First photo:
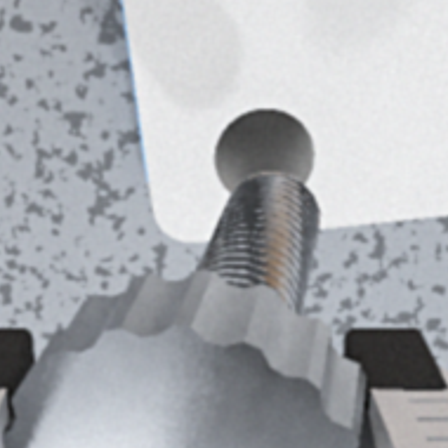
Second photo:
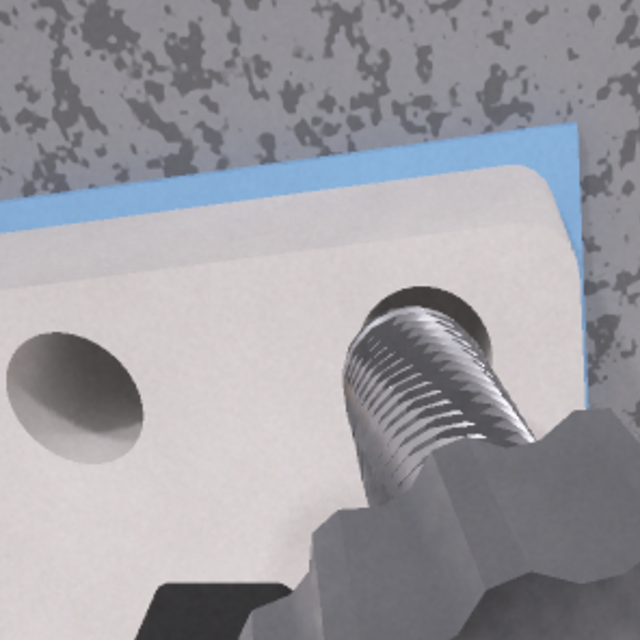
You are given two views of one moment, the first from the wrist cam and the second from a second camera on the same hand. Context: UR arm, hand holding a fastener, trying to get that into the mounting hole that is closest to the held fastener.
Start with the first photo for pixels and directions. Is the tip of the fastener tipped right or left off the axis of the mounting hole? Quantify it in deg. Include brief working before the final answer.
Tip at (273, 217)
50 mm back along its center line: (219, 376)
If it were straight, that would be at (302, 381)
The difference has a component of 80.5 px left
At about 8.43 px/mm, that's 80.5 / 8.43 = 9.5 mm
Its back end leans asin(9.5 / 50) = 11° that way, so its tip points right
Final answer: 11 degrees right
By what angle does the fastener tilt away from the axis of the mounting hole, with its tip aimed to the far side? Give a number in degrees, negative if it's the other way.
+3
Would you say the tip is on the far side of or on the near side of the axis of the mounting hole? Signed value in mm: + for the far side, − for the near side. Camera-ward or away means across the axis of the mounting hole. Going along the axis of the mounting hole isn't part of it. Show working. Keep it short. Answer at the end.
The first photo: tip at (273, 217), mounting hole at (264, 158)
The second photo: tip at (412, 379), mounting hole at (424, 359)
Let g be the gap along the axis, d the offset away from the first photo's camera, and s the offset to the right in the first photo
s ≈ -0.3 mm
In the first photo it looks 9.3 mm out along the axis: 0.34 g + 0.94 d = 9.3
In the second photo it looks 2.3 mm out along the axis: 0.31 g - 0.88 d + 0.36 s = 2.3
Solving: g = 17.7 mm, d = 3.5 mm
Final answer: +3.5
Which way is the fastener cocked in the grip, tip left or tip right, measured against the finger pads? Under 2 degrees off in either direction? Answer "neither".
right
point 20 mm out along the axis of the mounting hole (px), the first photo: (272, 202)
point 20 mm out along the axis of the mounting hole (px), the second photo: (416, 417)
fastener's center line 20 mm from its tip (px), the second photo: (442, 451)
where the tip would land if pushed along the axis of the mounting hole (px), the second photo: (420, 331)
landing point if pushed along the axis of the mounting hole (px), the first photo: (266, 177)
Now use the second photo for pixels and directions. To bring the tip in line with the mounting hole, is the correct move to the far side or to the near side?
far side
